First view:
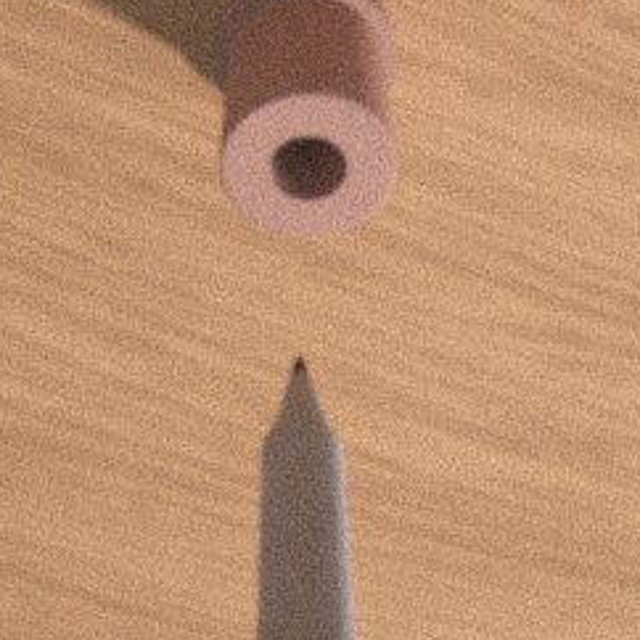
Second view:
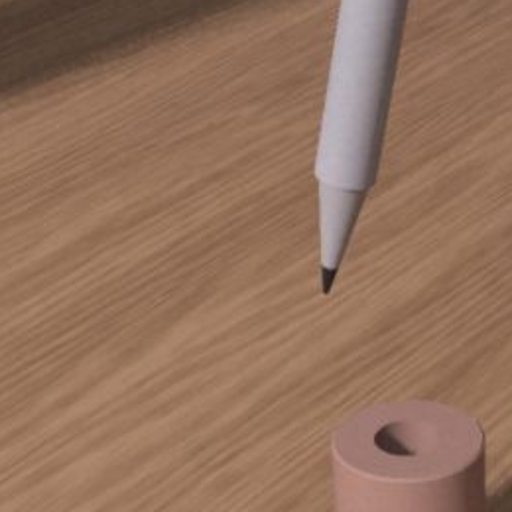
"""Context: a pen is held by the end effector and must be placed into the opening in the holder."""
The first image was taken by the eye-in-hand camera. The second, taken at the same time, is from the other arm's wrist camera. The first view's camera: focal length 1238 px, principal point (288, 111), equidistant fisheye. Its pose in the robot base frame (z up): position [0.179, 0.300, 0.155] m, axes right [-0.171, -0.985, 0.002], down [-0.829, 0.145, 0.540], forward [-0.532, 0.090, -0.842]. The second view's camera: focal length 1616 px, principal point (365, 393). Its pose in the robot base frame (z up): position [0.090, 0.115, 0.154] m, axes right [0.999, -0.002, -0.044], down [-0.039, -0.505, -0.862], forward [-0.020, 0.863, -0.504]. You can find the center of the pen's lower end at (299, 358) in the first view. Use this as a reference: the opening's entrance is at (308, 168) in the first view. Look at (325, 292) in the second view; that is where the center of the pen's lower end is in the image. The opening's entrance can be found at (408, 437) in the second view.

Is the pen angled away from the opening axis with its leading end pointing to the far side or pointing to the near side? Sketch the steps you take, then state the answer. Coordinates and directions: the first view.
Leading end at (299, 358)
30 mm back along its center line: (303, 526)
If it were straight, that would be at (302, 569)
The difference has a component of 38.0 px to the near side
At about 6.18 px/mm, that's 38.0 / 6.18 = 6.1 mm
Its tail end leans asin(6.1 / 30) = 12° that way, so its leading end points to the far side
Answer: far side
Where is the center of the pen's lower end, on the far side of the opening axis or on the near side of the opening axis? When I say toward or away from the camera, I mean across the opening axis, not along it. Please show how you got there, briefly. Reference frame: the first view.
The first view: leading end at (299, 358), opening at (308, 168)
The second view: leading end at (325, 292), opening at (408, 437)
Let g be the gap along the axis, d the offset away from the first view's camera, and s the offset to the right in the first view
s ≈ -1.5 mm
In the first view it looks 21.8 mm out along the axis: 0.58 g + 0.82 d + 0.01 s = 21.8
In the second view it looks 20.5 mm out along the axis: 0.85 g + 0.08 d - 0.52 s = 20.5
Solving: g = 22.2 mm, d = 10.9 mm
Answer: far side
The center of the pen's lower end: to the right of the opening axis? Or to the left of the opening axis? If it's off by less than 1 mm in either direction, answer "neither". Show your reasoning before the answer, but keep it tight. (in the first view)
Leading end at (299, 358), opening at (308, 168)
Gap along the axis ≈ 22.2 mm
Pushed straight in, it lands at (297, 238)
Its miss has a component of 12.0 px left
Scale that way ≈ 7.94 px/mm
Offset = 12.0 / 7.94 = 1.5 mm
Answer: left
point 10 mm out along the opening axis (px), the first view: (309, 218)
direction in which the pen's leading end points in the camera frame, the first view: [-0.01, -0.36, 0.93]
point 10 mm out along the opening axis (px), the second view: (405, 377)
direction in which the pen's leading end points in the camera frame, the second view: [-0.16, 0.83, 0.53]
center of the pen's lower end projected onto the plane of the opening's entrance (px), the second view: (334, 429)
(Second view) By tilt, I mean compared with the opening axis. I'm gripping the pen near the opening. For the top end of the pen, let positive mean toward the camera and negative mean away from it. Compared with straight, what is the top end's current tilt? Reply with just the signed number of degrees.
2
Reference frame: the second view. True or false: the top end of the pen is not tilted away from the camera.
True
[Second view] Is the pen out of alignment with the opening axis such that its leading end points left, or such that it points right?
left
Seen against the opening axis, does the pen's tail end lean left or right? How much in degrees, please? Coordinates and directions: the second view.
12° right
